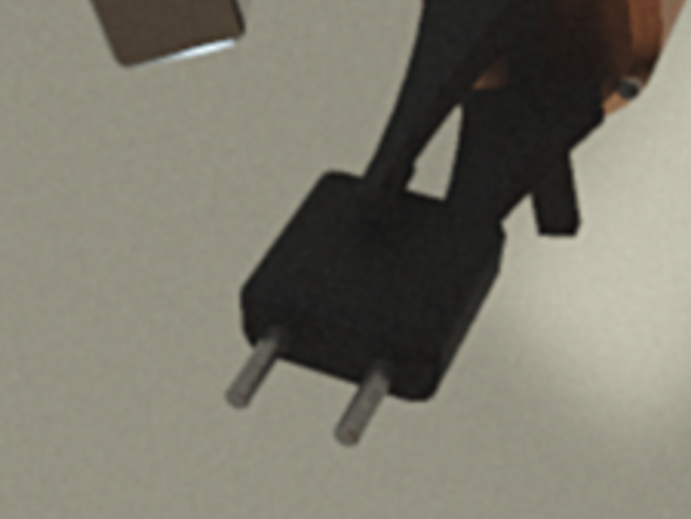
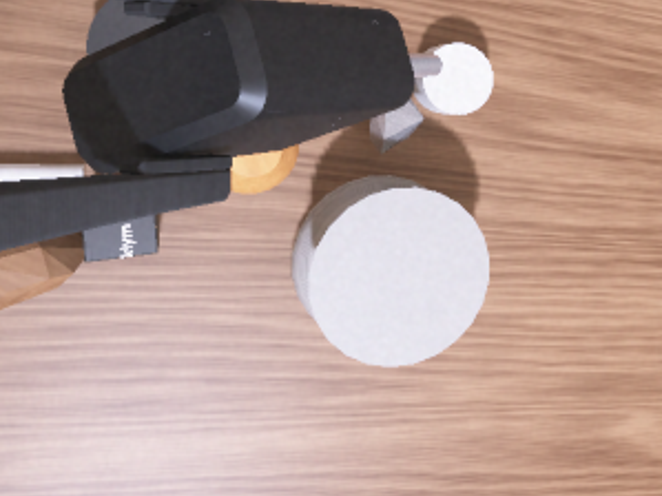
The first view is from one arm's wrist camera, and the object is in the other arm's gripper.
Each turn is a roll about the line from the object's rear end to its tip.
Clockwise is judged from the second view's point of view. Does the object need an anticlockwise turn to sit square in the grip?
no
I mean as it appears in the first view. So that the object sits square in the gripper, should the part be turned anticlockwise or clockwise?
anticlockwise
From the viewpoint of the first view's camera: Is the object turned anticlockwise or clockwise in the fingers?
clockwise
